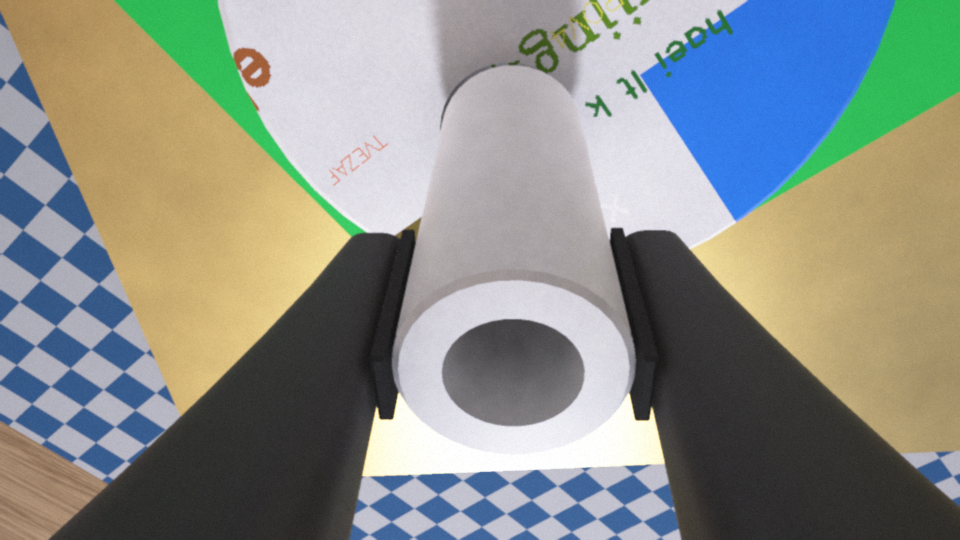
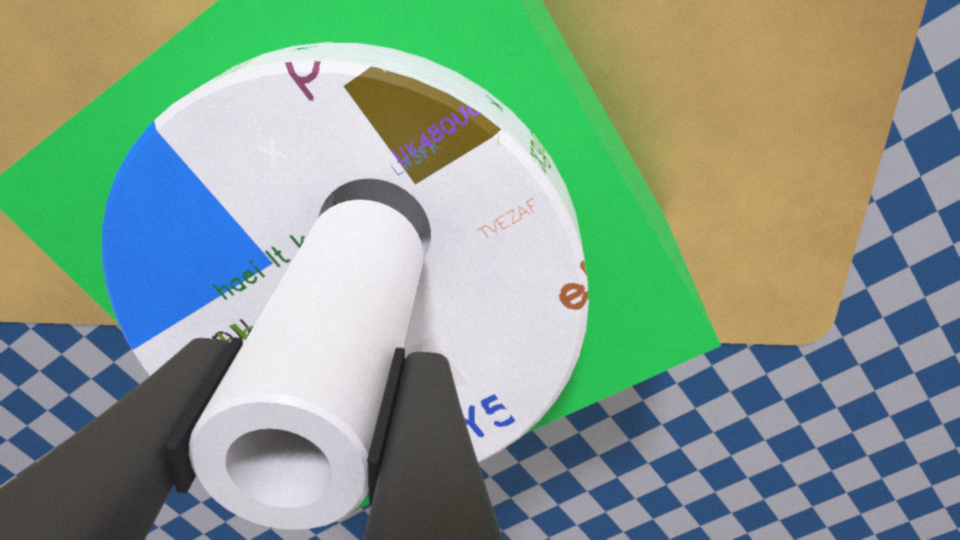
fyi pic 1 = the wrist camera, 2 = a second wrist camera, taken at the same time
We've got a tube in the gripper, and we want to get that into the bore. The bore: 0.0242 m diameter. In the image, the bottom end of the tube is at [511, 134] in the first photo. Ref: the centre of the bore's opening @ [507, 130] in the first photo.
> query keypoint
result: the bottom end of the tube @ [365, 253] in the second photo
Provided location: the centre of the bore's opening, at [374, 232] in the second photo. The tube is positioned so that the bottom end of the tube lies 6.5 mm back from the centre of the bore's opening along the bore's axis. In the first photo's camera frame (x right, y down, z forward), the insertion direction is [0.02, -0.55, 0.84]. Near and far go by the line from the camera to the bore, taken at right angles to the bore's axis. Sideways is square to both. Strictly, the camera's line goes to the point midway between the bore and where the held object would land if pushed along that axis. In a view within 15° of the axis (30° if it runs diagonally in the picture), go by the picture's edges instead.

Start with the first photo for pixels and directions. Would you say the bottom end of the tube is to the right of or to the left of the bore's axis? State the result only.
right
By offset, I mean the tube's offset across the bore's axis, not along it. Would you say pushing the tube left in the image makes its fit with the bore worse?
No
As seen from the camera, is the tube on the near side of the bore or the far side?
near
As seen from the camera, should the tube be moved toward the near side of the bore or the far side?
far
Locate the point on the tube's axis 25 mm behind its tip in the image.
[511, 203]
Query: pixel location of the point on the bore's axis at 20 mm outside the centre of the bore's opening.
[509, 179]
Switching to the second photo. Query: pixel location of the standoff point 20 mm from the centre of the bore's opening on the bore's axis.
[353, 278]
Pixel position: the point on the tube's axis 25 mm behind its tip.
[339, 319]
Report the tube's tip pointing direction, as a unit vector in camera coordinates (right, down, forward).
[0.04, -0.48, 0.88]
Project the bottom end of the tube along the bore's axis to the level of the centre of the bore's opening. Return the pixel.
[371, 239]
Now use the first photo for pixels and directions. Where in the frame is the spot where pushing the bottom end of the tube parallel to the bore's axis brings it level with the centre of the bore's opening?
[510, 120]
